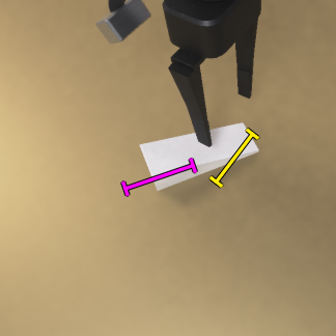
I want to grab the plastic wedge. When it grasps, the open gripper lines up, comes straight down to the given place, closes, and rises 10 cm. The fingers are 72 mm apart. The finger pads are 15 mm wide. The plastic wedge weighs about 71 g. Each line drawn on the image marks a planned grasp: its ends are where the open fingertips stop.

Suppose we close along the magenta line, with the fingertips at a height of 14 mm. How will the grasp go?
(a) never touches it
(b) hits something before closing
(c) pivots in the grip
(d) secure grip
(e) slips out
b
